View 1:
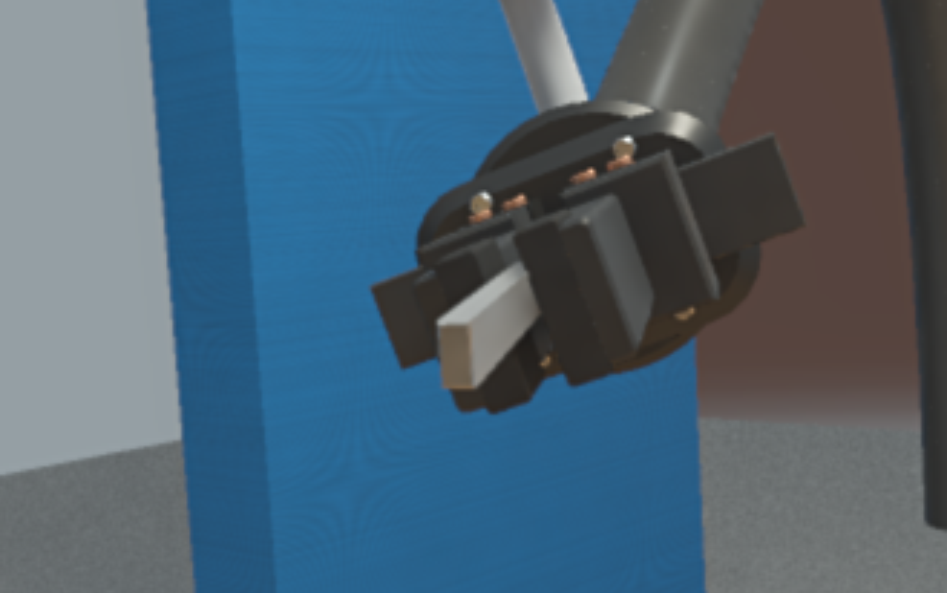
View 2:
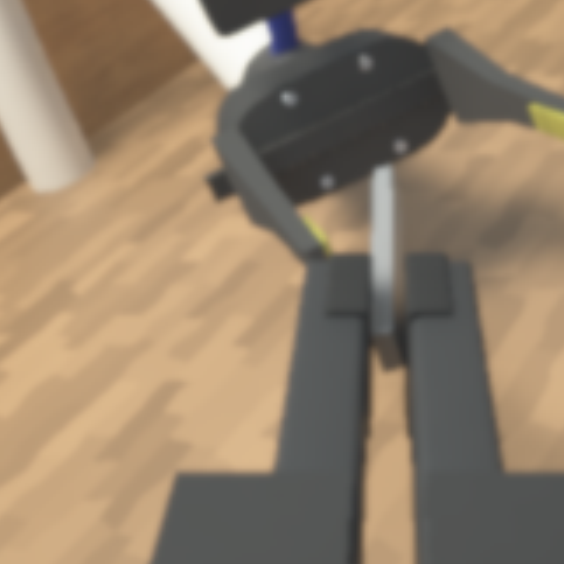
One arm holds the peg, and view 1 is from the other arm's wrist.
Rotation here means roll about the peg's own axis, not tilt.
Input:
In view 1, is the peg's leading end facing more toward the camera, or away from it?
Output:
toward
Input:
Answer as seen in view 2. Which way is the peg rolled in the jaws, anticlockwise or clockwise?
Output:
anticlockwise
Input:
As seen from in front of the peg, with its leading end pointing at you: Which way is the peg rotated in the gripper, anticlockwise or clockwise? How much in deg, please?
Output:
17° clockwise
